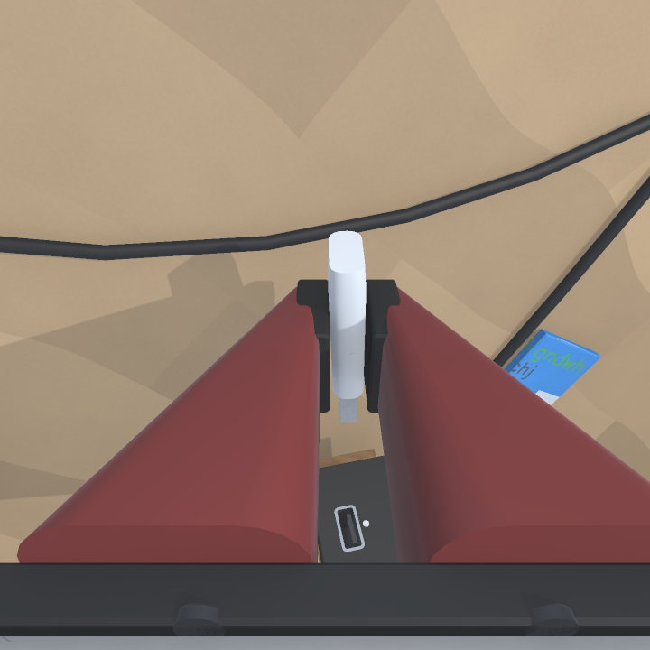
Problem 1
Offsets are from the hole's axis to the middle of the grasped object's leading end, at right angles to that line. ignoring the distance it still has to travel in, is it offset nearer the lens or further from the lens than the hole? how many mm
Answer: further from the lens, 10.8 mm

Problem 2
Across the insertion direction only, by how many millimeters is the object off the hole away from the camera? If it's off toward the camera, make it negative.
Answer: +10.8 mm

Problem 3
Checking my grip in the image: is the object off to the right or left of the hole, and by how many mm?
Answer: Right, 0.9 mm

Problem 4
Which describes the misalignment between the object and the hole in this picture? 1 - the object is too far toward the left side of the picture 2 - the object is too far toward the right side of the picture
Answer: 2

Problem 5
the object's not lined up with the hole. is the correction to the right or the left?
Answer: to the left

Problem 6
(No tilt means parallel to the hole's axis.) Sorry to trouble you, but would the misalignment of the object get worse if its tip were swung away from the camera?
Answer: Yes

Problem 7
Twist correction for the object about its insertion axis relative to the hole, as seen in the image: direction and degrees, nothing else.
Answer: counterclockwise 11°

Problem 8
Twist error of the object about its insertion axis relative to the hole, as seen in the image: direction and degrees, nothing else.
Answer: clockwise 11°

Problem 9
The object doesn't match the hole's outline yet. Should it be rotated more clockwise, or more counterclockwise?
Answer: It should be rotated more counterclockwise.
